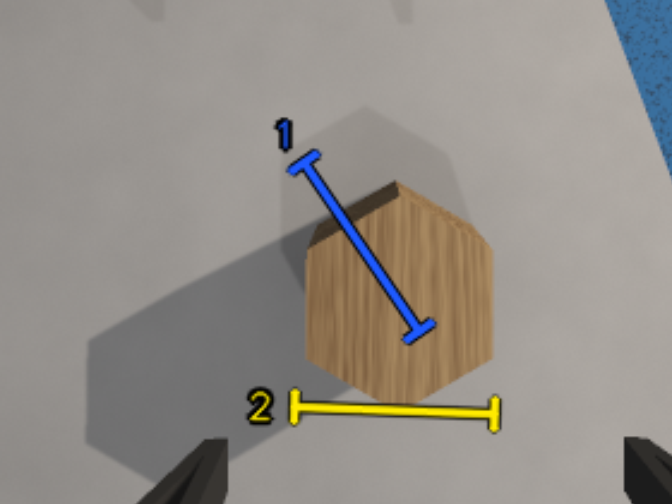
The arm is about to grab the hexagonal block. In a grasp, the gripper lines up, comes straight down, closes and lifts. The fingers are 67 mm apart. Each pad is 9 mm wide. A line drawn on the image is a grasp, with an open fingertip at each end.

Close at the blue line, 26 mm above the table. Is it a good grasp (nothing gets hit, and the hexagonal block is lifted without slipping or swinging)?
No.
